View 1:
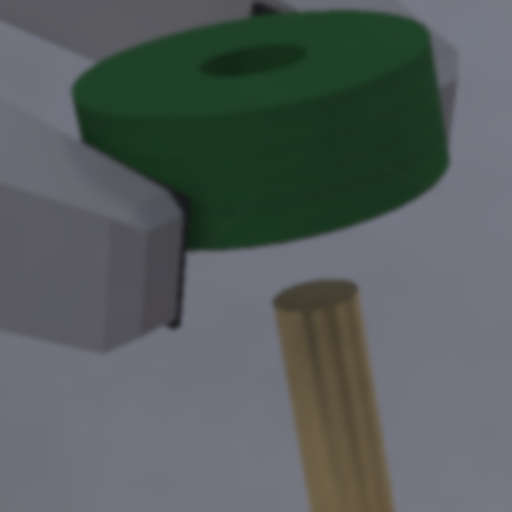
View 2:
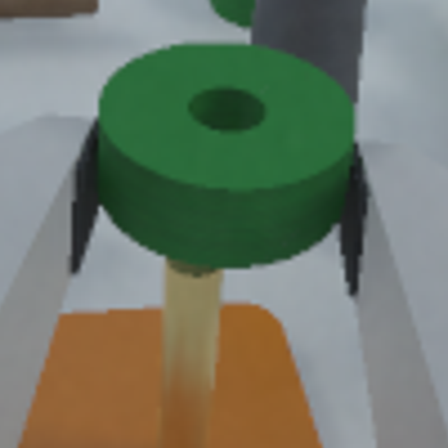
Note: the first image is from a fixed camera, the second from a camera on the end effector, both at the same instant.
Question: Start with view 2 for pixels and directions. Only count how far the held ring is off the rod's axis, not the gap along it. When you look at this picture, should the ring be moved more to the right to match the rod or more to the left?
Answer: left
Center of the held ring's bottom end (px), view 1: (277, 187)
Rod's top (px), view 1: (315, 295)
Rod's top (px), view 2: (194, 257)
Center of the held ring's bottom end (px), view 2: (220, 188)
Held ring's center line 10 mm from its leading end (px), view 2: (227, 115)
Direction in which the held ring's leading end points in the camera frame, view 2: [-0.09, 0.87, 0.49]
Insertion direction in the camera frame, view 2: [-0.09, 0.87, 0.48]
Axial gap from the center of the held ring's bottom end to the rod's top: 0.0104 m
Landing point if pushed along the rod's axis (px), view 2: (215, 257)
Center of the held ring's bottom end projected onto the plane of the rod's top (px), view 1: (297, 306)
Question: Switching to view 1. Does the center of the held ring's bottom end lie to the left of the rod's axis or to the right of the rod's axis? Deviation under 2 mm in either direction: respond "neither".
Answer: neither
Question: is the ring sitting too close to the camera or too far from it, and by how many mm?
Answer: too close to the camera, 1.8 mm
